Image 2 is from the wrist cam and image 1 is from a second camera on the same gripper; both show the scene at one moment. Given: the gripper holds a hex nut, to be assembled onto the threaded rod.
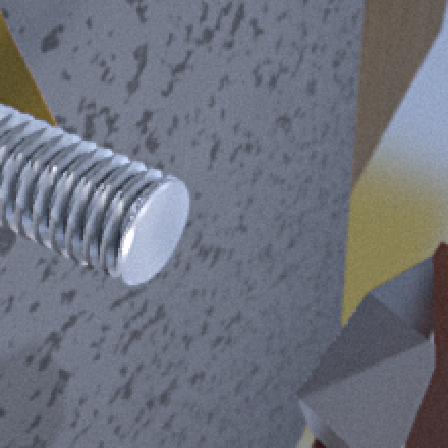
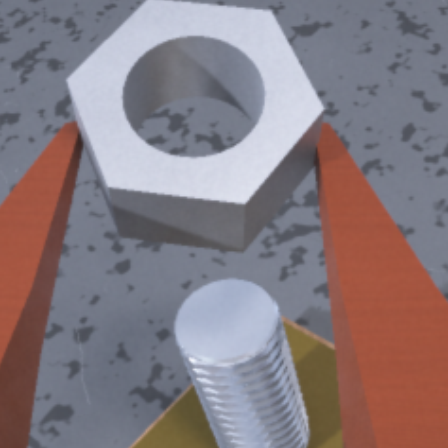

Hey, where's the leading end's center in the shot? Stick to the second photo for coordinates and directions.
(197, 152)
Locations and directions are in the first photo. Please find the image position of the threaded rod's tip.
(159, 233)
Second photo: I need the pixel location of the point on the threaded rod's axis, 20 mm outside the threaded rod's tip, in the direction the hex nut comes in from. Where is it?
(207, 260)
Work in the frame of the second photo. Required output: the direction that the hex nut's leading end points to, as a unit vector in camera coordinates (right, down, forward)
[0.00, 0.59, 0.81]
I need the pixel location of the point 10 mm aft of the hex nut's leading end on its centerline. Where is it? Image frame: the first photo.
(411, 374)
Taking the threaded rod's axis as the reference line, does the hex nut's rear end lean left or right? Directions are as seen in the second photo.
right
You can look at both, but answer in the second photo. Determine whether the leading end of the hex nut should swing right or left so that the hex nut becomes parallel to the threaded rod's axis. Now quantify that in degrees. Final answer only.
6 deg right
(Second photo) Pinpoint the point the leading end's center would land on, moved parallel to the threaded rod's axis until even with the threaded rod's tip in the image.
(242, 305)
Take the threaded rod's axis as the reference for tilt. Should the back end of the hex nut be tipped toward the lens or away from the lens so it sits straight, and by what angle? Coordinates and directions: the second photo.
Away from the lens, 19°
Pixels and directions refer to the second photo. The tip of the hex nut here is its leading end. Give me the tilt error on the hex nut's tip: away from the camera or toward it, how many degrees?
Away from the camera, 19°
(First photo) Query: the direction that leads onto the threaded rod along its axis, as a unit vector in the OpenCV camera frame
[-0.91, -0.38, 0.14]
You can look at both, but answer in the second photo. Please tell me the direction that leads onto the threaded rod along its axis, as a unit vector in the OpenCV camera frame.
[0.18, 0.79, 0.59]
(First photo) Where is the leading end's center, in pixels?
(373, 342)
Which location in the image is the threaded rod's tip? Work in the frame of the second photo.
(225, 317)
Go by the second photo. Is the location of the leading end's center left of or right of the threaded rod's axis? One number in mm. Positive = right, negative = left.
4.2
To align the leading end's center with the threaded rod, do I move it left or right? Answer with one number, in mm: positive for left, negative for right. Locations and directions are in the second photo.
4.2
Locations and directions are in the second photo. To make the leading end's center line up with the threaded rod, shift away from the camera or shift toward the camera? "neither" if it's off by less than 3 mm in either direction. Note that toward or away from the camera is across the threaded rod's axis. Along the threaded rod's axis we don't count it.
neither
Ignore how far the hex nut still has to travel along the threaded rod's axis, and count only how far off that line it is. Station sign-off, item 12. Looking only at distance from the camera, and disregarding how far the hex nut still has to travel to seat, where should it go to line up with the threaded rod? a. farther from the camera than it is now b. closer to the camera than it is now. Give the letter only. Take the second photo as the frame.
b
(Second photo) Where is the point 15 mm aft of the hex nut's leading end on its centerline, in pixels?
(194, 110)
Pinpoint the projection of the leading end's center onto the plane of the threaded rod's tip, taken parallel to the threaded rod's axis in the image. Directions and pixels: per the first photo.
(161, 247)
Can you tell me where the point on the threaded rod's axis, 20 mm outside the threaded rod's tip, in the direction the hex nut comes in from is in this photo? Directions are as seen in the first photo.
(247, 272)
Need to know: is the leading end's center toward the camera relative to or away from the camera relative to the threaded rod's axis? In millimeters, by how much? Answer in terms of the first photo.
4.0 mm away
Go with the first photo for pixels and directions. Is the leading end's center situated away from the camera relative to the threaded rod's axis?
yes
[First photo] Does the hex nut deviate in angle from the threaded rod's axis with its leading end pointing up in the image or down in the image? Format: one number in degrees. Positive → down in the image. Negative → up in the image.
-15
